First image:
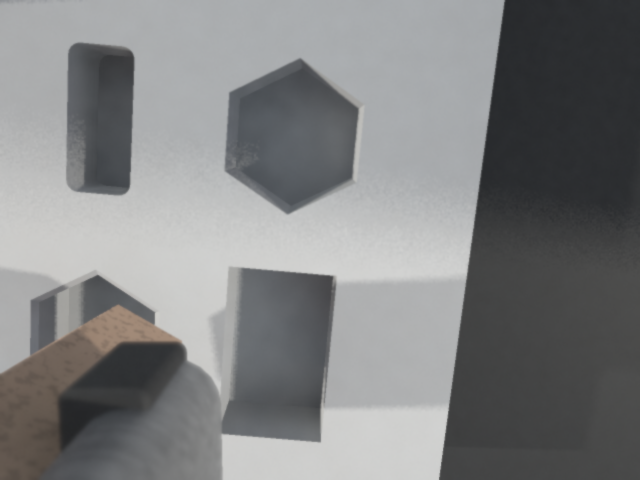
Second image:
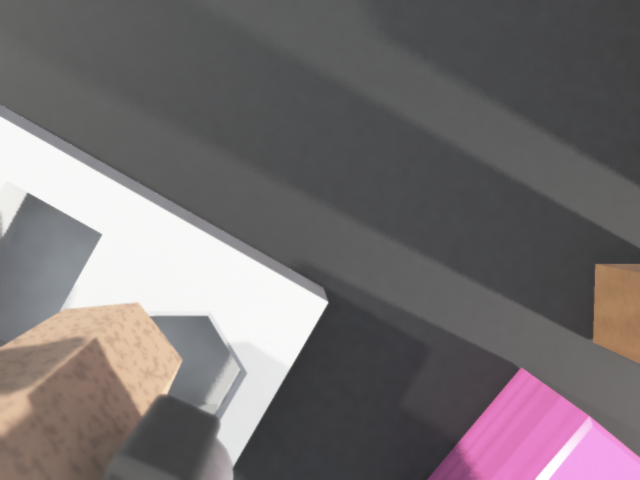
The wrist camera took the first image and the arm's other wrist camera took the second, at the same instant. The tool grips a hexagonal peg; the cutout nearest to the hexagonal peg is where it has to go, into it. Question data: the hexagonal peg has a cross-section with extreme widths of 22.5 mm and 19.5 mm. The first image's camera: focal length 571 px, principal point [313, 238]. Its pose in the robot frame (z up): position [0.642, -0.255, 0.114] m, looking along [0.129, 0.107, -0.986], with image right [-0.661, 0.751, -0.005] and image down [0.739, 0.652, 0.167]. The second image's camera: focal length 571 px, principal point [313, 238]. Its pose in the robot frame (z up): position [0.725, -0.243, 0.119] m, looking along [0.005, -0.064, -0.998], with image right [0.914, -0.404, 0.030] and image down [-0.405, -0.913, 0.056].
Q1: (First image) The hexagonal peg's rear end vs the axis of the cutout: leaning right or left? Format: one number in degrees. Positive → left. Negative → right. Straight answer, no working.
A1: 1.3

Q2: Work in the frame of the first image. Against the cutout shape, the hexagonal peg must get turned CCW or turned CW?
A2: CW

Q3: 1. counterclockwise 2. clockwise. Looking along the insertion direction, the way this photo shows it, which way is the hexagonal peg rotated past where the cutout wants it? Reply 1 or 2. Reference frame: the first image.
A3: 1

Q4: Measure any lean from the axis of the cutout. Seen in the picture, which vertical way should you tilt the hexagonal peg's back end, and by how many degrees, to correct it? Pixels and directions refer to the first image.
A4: Down, 3.5°

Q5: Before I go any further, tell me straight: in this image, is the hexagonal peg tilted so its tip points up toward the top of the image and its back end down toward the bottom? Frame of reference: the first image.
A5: No

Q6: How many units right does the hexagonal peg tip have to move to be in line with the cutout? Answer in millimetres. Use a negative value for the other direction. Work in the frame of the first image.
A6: -8.6

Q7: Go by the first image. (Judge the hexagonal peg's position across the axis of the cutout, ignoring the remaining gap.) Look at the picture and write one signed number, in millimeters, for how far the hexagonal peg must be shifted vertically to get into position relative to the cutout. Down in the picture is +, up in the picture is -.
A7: -1.3 mm
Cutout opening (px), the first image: [94, 341]
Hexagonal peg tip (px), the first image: [120, 375]
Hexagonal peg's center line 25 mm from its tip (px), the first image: [40, 452]
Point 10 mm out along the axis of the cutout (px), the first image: [70, 362]
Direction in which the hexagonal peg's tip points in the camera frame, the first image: [0.03, -0.11, 0.99]
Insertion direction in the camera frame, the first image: [0.01, -0.17, 0.99]
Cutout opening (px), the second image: [174, 373]
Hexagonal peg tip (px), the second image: [110, 366]
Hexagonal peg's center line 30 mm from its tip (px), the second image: [15, 466]
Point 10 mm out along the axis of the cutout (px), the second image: [160, 392]
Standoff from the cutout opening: 11.9 mm
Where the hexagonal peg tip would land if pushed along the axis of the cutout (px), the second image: [132, 347]
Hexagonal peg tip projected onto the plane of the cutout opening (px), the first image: [143, 348]
